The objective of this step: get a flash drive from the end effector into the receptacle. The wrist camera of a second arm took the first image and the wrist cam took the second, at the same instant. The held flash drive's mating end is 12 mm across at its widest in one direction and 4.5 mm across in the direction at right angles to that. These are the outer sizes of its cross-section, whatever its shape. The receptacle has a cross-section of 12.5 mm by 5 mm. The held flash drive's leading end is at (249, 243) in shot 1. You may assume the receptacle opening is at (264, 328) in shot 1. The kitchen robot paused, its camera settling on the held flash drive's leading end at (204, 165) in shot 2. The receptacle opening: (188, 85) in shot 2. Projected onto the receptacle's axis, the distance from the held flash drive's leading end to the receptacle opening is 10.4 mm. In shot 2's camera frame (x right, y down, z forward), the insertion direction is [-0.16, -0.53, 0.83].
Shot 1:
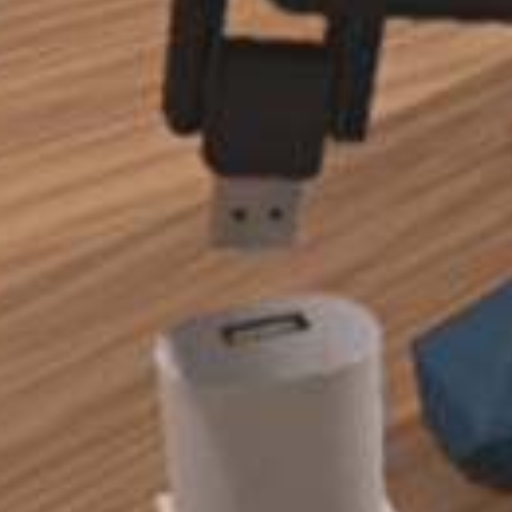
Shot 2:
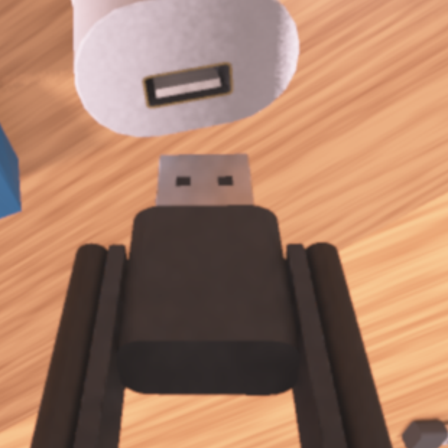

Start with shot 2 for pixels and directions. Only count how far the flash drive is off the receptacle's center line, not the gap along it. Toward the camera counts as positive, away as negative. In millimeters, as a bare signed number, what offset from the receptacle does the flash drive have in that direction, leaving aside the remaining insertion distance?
-6.6
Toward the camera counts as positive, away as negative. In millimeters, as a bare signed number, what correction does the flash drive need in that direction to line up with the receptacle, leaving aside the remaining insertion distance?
6.6
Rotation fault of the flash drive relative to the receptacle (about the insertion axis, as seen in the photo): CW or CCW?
CW
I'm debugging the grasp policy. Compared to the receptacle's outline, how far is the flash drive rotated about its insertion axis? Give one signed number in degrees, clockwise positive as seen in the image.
4°
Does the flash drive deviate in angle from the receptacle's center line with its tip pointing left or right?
Right
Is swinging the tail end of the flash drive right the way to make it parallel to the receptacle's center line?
Yes
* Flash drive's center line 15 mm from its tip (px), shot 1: (262, 147)
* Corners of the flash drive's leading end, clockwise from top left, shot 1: (206, 235), (286, 237), (293, 251), (212, 249)
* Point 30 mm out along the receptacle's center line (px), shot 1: (251, 138)
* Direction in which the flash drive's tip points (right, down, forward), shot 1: [-0.15, 0.82, 0.56]
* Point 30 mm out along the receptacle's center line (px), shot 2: (241, 235)
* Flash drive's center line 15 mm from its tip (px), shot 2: (205, 250)
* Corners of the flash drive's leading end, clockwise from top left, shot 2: (159, 153), (248, 152), (247, 177), (161, 178)
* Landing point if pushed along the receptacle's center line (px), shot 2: (190, 123)
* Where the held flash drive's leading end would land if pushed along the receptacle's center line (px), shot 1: (253, 305)
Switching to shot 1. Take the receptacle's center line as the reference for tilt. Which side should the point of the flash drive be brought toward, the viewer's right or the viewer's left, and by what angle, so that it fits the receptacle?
The viewer's right, 11°
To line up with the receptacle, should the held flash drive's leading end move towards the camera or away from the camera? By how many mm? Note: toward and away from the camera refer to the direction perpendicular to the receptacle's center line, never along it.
6.7 mm towards
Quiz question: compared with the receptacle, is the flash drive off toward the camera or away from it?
Away from it
